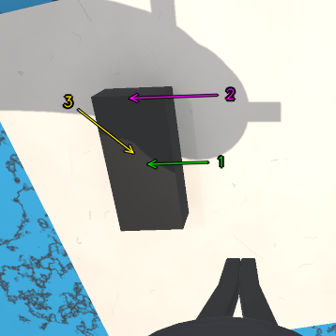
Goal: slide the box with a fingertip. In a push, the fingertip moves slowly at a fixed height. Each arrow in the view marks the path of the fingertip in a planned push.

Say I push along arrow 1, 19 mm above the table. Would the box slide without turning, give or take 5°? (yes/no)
yes
